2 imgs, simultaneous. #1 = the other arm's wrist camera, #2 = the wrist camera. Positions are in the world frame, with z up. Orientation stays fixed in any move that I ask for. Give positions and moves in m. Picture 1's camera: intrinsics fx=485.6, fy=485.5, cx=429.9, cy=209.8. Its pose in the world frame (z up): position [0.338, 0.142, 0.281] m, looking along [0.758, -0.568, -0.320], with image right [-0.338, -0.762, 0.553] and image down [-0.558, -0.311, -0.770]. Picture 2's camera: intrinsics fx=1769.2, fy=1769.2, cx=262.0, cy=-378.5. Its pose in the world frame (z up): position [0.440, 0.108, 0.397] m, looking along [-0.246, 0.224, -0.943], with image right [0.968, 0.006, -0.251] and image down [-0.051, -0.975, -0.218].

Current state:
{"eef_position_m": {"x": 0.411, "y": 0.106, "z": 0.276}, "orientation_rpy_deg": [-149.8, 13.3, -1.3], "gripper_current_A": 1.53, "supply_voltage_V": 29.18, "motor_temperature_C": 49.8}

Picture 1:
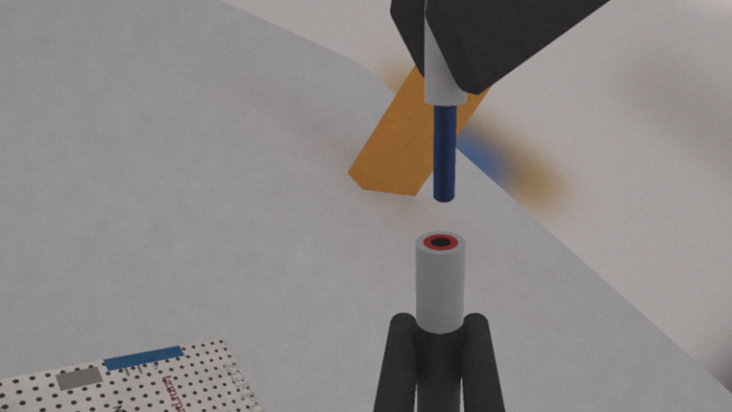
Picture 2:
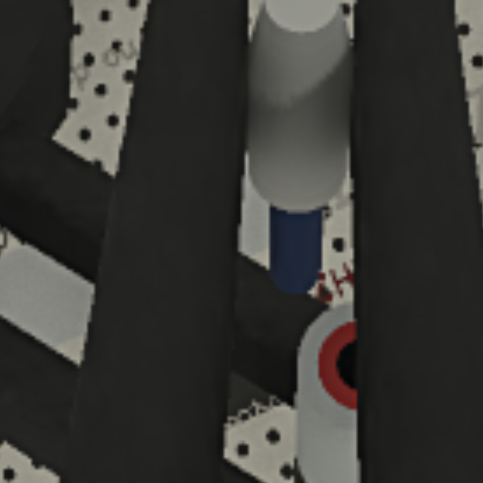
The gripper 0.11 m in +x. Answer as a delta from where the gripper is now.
{"x": 0.110, "y": 0.000, "z": 0.000}
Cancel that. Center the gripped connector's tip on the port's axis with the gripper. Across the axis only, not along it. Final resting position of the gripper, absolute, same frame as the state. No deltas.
{"x": 0.417, "y": 0.104, "z": 0.276}
